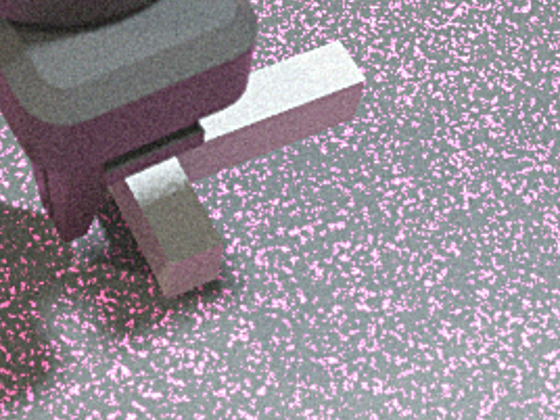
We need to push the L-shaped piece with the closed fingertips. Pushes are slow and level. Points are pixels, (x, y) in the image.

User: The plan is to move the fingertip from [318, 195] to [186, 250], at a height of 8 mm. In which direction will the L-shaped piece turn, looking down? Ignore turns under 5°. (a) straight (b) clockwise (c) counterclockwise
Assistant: b
